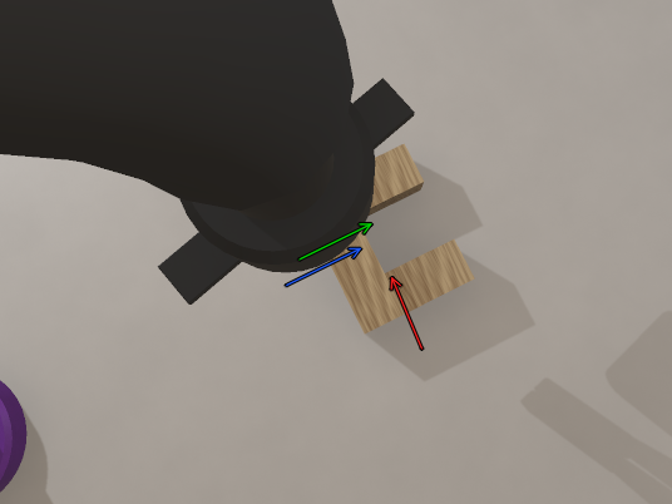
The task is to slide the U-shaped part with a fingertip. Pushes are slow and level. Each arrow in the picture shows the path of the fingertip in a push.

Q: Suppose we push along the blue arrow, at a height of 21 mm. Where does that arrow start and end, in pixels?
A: From [286, 285] to [360, 248]

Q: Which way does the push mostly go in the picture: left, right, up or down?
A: right

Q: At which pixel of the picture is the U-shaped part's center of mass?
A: [377, 243]

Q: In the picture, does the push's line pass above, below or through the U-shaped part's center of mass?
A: Through it

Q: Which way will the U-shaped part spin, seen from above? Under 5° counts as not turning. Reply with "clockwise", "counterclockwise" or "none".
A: none
